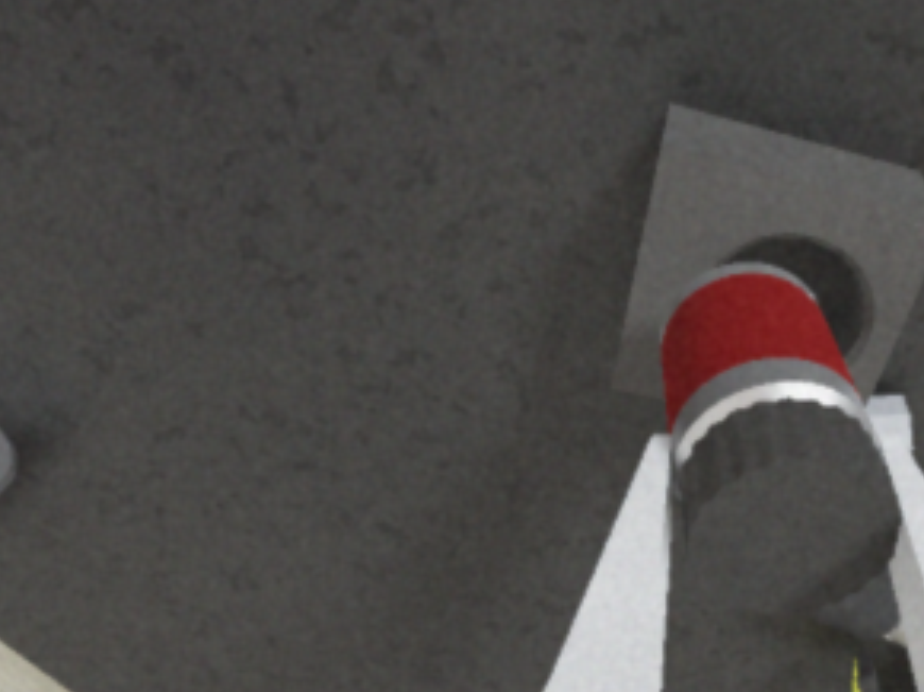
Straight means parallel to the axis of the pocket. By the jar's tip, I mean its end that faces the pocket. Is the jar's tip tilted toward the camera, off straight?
Yes.
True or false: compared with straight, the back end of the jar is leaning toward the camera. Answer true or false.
false
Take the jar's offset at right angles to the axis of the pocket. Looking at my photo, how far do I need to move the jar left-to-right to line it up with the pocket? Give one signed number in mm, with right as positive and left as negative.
+8 mm
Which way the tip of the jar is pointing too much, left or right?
It points too much to the left.
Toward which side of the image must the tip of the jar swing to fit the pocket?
Right
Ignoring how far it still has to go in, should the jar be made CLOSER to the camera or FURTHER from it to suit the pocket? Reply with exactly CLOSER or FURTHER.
FURTHER
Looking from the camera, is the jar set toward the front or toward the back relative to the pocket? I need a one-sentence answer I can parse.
It is set toward the front.
